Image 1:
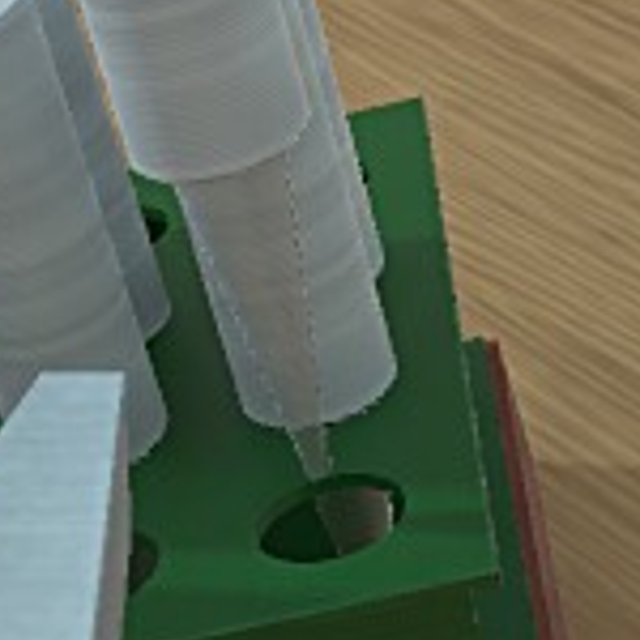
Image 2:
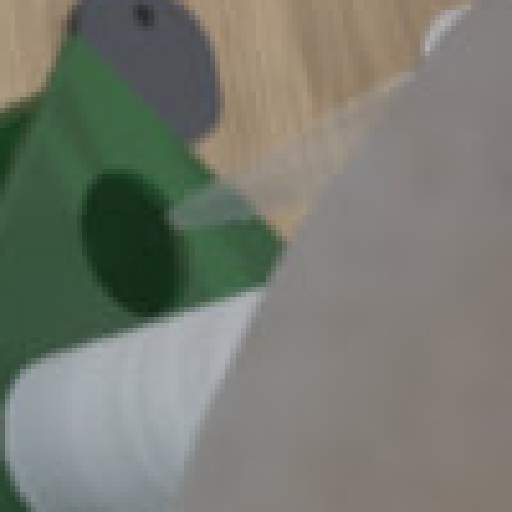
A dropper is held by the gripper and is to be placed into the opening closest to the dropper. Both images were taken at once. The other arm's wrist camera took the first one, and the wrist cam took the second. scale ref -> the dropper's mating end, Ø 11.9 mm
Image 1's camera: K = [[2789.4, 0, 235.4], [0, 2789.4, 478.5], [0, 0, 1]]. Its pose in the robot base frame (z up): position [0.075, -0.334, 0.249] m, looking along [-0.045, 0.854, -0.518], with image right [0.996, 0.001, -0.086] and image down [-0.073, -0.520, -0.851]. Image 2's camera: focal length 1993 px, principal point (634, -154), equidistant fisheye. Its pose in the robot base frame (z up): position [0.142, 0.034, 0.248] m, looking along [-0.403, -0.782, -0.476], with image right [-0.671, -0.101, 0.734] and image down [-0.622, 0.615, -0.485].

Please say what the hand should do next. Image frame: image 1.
It's lined up and straight, so push it straight in.
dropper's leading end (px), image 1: (320, 472)
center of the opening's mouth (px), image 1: (329, 517)
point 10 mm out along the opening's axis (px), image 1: (305, 436)
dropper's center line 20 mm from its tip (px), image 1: (270, 304)
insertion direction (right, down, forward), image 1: [0.26, 0.82, 0.50]
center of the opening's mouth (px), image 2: (136, 243)
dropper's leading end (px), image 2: (177, 218)
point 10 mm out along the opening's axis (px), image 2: (206, 217)
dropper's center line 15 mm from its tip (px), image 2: (288, 177)
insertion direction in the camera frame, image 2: [-0.84, 0.37, 0.40]
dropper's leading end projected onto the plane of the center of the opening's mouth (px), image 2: (136, 233)
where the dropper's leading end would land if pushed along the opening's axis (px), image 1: (334, 521)

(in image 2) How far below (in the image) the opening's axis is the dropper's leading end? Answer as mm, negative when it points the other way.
-0.9

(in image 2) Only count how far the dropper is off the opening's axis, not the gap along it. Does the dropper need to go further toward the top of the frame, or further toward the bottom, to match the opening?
Further toward the bottom
